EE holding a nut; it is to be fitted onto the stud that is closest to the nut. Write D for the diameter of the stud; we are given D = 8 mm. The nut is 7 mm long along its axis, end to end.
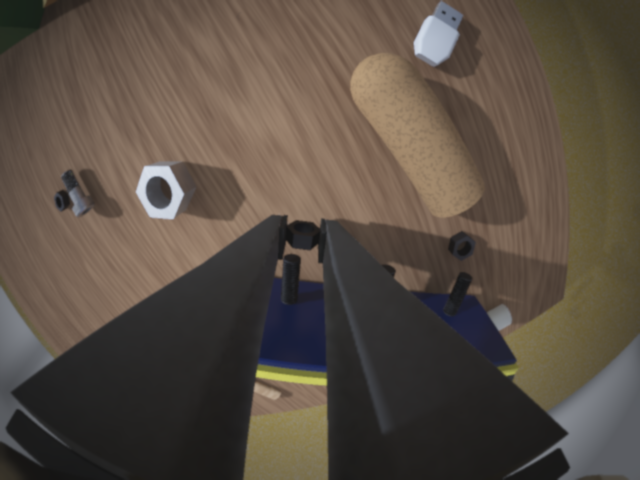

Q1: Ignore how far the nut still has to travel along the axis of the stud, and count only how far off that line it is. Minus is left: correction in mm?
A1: -3.6 mm
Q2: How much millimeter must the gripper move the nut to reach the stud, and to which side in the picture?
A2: 3.6 mm to the left
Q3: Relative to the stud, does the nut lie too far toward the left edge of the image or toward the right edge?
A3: It lies too far toward the right edge.
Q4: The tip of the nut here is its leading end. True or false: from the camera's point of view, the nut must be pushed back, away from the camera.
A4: False
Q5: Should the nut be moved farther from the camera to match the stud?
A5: No
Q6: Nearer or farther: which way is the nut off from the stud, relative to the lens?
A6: Farther
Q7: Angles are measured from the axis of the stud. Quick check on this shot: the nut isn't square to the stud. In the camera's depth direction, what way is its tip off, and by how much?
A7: Away from the camera, 4°
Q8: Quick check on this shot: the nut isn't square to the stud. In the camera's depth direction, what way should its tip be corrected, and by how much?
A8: Toward the camera, 4°
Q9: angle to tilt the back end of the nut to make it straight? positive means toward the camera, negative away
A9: -4°
